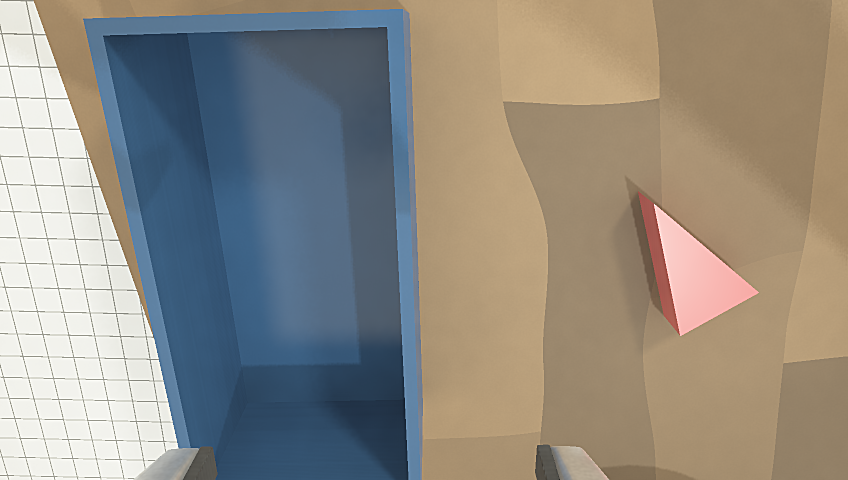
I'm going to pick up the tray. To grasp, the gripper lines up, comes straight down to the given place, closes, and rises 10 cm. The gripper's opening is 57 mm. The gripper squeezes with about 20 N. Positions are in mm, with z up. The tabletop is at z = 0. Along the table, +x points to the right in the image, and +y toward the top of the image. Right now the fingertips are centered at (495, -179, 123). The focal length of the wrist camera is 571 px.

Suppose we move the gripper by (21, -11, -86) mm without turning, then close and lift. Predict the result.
It's held firmly, and lifts cleanly.

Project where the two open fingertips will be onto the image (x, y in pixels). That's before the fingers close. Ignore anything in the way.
(376, 299) and (550, 298)

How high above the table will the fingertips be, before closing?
37 mm

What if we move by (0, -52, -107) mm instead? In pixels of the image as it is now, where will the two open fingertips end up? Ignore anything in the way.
(329, 369) and (477, 368)

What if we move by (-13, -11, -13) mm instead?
(182, 457) and (458, 455)

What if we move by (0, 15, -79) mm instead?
(301, 232) and (492, 230)
